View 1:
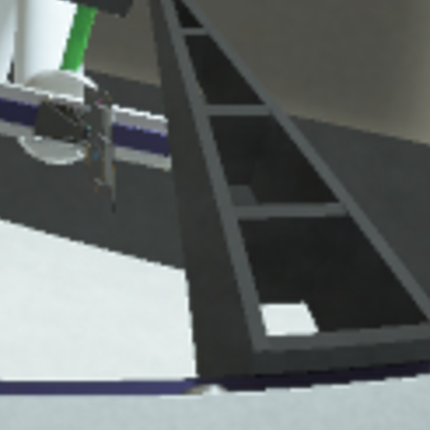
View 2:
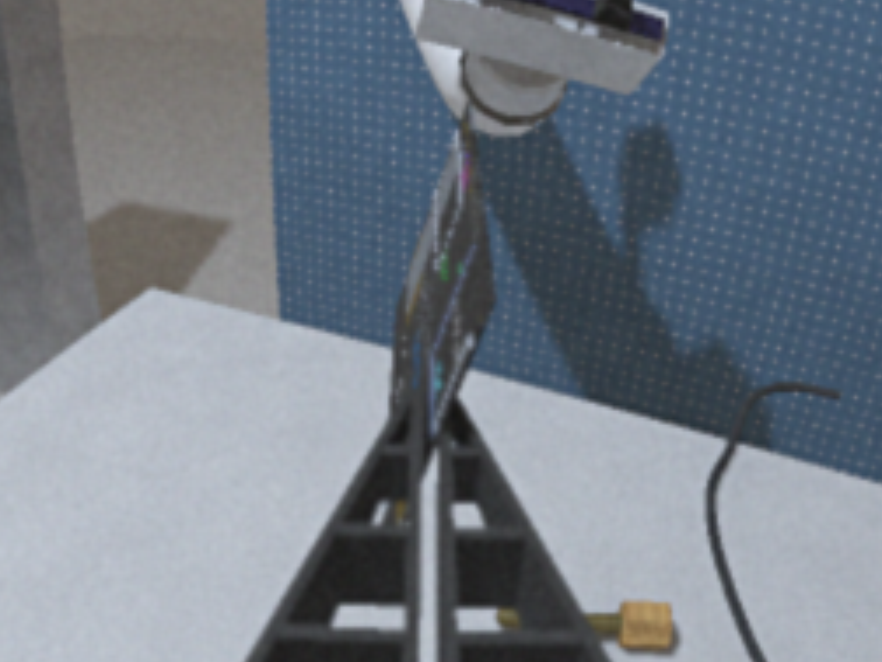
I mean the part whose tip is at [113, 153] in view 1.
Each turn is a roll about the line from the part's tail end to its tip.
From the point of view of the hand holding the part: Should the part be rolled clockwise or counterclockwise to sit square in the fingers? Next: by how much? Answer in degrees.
Counterclockwise, 15°
